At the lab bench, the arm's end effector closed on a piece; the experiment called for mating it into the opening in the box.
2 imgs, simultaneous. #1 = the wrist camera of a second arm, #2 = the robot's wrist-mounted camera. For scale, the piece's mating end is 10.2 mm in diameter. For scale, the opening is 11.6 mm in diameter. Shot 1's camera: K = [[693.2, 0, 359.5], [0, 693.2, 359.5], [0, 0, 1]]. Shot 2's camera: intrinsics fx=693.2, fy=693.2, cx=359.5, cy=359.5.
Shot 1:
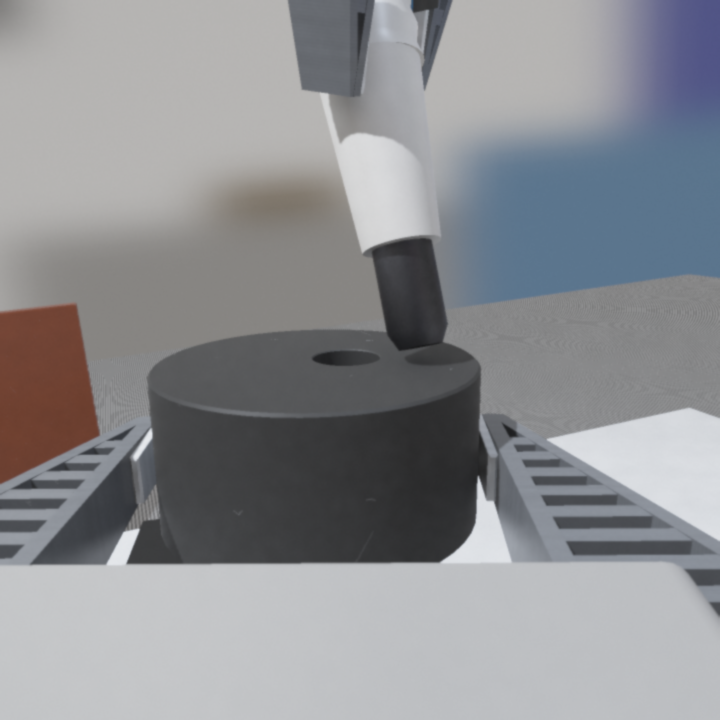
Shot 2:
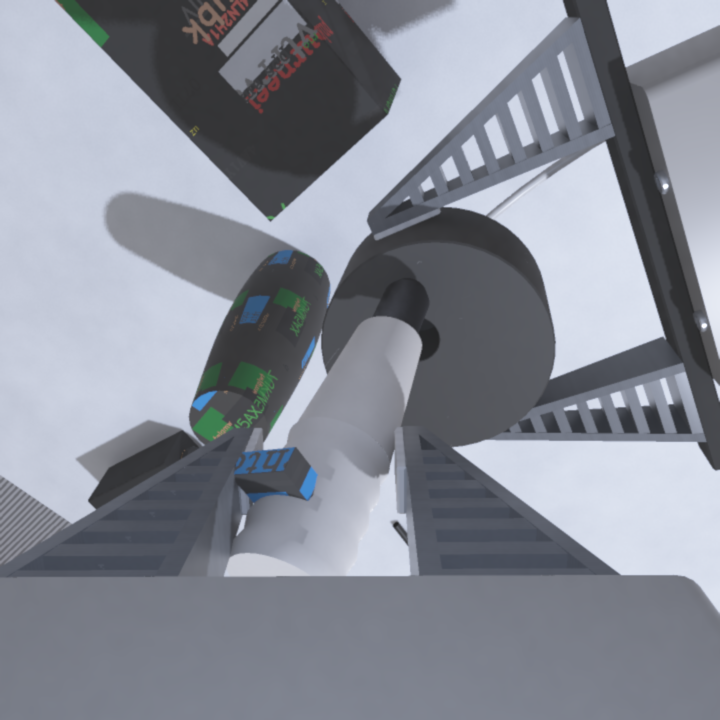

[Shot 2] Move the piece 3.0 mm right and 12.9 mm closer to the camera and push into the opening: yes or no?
No. That move goes the wrong way. Swing the piece's tail end 8.1 degrees right and 17.6 degrees closer to the camera, pivoting on its tip. Shift the piece 3.0 mm right and 12.9 mm farther from the camera. Then push it straight in.
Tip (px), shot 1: [420, 346]
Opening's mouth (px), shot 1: [346, 357]
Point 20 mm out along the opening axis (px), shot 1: [344, 239]
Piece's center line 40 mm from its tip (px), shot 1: [376, 111]
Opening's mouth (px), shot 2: [414, 339]
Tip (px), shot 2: [410, 291]
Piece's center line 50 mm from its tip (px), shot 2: [331, 468]
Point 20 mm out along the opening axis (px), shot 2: [406, 382]
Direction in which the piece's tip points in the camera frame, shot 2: [0.32, -0.68, 0.67]
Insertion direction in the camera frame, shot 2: [0.15, -0.47, 0.87]
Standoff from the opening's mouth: 2.8 mm
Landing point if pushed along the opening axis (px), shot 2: [411, 286]
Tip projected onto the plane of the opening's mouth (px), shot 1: [420, 363]

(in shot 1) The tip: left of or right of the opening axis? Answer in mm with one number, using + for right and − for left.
+12.5

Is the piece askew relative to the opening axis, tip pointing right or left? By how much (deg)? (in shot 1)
Right, 10.3 degrees
